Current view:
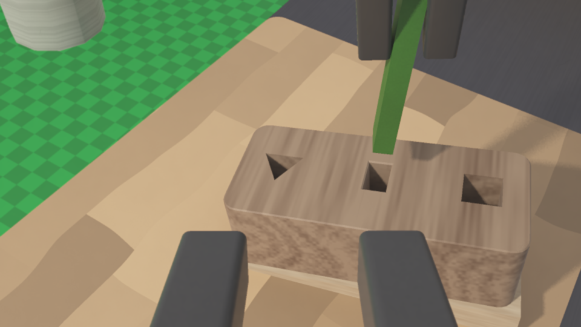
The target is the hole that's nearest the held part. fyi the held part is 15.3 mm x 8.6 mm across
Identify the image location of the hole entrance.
(377, 176)
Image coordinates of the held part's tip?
(382, 143)
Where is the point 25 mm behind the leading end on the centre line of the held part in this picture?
(391, 97)
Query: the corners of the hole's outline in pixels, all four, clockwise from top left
(369, 161), (392, 164), (385, 191), (362, 188)
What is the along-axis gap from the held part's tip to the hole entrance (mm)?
21 mm
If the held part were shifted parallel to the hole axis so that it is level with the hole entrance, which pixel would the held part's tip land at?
(381, 176)
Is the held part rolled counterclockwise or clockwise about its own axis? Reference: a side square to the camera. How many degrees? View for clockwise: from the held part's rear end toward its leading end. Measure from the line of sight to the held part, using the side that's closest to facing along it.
counterclockwise, 8 deg
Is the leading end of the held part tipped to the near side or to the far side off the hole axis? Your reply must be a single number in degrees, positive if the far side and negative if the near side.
-2
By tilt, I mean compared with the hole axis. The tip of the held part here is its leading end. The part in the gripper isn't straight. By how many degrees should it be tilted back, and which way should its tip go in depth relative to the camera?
2°, tip away from the camera
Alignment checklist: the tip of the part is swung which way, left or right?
left
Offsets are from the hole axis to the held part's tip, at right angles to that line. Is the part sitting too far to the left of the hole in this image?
No
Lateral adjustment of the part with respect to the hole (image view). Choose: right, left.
Left
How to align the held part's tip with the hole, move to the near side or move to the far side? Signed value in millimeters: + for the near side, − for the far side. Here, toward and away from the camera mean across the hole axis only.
0
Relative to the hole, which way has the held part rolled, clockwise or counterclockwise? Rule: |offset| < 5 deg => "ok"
counterclockwise
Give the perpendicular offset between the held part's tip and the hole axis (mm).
2 mm
